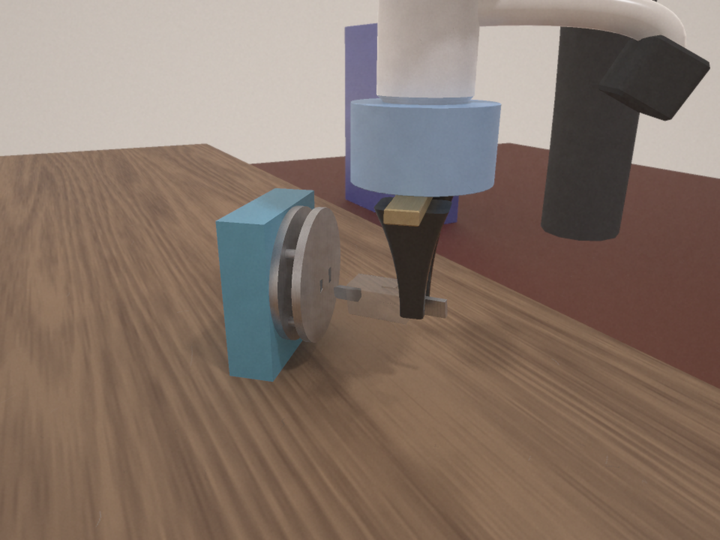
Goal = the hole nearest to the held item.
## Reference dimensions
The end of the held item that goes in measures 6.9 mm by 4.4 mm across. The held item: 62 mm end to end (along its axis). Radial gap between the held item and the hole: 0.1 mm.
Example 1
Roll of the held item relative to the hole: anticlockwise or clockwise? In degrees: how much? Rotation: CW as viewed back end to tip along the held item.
Can't tell exactly from this view: somewhere between 10° clockwise and 26° anticlockwise. I'd look again from closer, or from another side.

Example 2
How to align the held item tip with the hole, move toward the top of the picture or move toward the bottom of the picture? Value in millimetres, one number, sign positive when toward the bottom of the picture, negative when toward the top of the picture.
-1.9

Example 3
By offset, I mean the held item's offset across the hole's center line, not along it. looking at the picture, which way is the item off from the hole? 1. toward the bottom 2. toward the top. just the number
1

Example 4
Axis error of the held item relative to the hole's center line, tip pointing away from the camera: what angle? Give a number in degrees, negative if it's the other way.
14

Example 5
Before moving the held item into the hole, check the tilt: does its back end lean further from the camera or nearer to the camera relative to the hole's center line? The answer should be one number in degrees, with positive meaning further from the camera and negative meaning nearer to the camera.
-14

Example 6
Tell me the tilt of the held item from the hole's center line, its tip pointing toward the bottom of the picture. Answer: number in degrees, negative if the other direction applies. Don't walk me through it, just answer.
-3
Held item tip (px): (335, 290)
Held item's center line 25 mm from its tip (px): (377, 297)
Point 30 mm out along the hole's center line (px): (375, 290)
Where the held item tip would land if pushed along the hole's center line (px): (321, 289)
